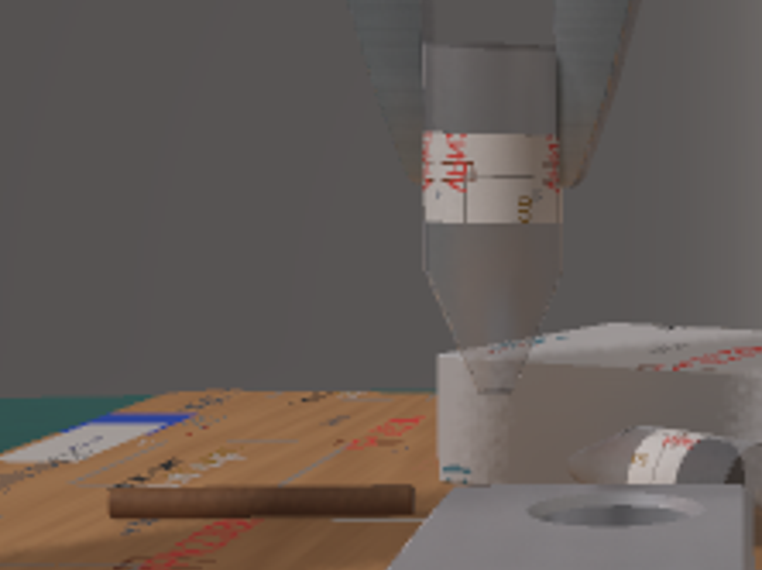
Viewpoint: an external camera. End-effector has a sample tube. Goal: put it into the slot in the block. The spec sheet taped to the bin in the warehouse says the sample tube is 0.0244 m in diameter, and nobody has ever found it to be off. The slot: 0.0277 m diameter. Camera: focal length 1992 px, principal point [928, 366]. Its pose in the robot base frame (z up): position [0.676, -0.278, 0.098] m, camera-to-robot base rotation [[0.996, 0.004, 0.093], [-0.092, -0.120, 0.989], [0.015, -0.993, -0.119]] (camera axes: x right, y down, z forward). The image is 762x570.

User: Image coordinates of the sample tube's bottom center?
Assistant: [494, 391]
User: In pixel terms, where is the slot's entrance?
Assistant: [616, 509]
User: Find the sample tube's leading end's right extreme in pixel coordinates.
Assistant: [512, 391]
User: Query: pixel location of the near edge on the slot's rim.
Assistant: [618, 524]
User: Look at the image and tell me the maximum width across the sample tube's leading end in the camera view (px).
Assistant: 34 px
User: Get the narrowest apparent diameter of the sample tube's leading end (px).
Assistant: 4 px
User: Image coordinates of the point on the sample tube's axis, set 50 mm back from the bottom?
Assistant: [493, 112]
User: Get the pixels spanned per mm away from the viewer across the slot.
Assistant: 1.1
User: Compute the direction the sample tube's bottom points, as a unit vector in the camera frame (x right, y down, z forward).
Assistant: [-0.02, 0.99, 0.11]
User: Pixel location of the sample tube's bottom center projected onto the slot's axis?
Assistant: [615, 396]
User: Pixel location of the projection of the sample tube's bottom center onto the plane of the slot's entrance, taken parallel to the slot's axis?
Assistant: [496, 503]
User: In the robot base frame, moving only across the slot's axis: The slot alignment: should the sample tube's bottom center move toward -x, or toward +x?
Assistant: +x
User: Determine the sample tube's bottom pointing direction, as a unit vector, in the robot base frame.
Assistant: [-0.01, -0.01, -1.00]
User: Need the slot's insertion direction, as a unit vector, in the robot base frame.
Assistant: [0.00, 0.00, -1.00]
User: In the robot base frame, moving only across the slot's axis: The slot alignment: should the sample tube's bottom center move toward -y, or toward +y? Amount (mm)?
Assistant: Hard to tell from this view: somewhere between 14 mm -y and 1 mm -y. A closer look or another angle would help.
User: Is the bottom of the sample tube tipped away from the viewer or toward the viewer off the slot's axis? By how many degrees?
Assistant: 0°
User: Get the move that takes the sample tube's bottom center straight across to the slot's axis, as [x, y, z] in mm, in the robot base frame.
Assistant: [21.9, -6.1, 0.0]
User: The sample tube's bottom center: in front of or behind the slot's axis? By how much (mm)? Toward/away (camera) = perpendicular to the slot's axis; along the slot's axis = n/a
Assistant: Unclear from this view: somewhere between 2 mm behind and 16 mm behind. A closer look or another angle would help.
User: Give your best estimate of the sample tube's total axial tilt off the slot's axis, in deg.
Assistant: 1°
